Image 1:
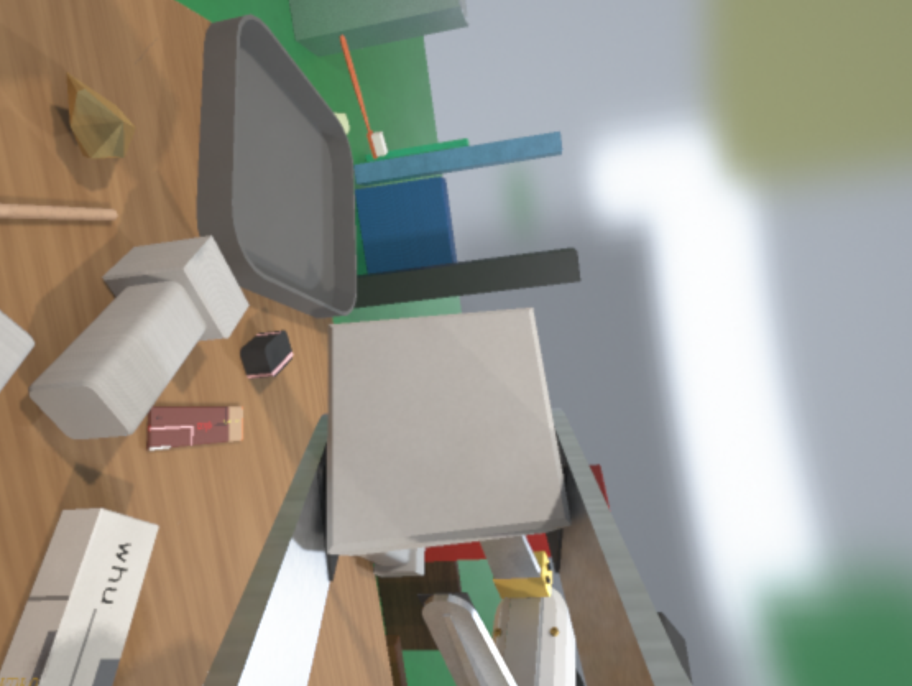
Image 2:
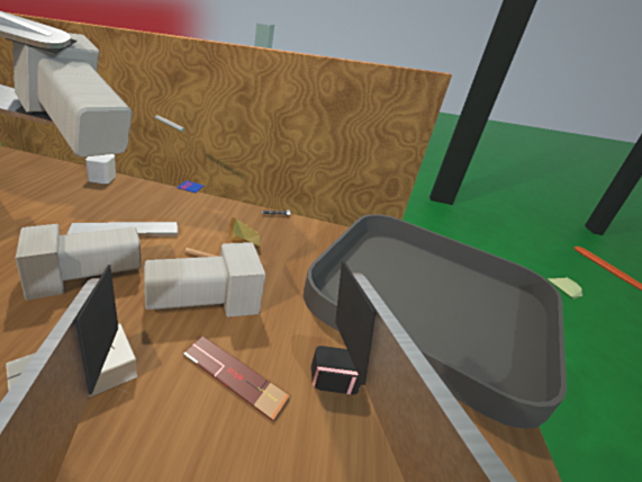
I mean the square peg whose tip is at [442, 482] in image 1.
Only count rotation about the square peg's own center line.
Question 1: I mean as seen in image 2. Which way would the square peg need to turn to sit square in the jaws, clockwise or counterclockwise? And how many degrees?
4° counterclockwise

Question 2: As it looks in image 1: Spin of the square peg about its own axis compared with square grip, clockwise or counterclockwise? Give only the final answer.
Counterclockwise

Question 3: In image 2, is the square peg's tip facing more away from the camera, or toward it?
Toward
